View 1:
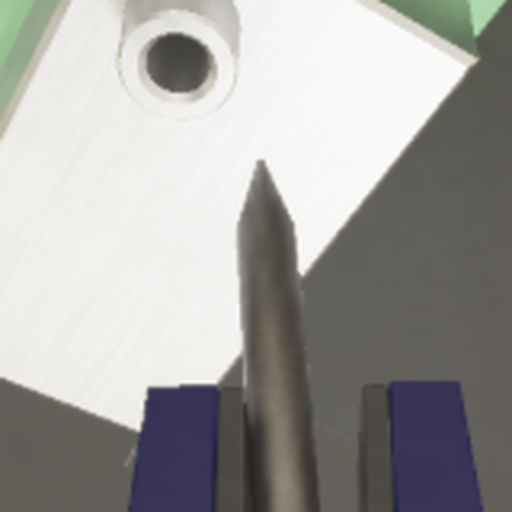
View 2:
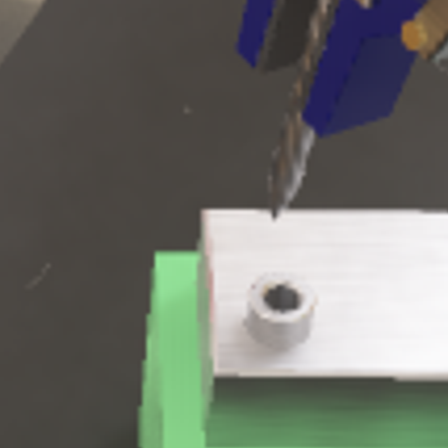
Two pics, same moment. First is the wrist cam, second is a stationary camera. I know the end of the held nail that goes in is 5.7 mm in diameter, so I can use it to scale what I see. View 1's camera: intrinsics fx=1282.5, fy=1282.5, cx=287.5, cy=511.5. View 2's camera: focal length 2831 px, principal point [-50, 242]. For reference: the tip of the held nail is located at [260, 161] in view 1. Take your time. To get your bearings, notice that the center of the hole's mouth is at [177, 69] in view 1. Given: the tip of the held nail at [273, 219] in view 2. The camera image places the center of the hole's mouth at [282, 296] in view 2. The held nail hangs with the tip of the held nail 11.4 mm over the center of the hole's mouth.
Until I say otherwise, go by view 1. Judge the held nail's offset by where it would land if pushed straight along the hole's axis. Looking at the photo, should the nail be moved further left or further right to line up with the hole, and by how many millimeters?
Further left, 9 mm
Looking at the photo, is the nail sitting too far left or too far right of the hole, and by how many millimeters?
Too far right, 9 mm
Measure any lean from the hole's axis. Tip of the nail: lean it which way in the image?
Right
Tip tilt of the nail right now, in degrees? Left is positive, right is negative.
+5°
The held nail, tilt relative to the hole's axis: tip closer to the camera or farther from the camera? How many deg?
Closer, 11°
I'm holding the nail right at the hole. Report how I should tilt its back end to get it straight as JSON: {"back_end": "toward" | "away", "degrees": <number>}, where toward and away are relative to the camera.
{"back_end": "toward", "degrees": 11}
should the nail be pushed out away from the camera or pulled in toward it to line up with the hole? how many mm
pulled in toward the camera, 2 mm
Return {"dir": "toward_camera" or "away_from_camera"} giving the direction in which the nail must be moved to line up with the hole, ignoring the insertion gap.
{"dir": "toward_camera"}
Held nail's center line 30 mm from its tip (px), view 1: [280, 430]
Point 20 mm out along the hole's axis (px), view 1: [164, 194]
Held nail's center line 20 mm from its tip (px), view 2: [297, 132]
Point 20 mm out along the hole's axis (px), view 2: [293, 223]
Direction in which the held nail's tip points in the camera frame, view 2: [-0.14, 0.76, 0.63]
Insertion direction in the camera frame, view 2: [0.00, 0.66, 0.75]
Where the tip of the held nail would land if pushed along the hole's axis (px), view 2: [268, 260]
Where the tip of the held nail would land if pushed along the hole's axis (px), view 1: [262, 92]
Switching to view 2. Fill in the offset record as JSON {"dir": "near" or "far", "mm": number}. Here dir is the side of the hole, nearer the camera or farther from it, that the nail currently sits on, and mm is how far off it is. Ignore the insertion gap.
{"dir": "far", "mm": 8}
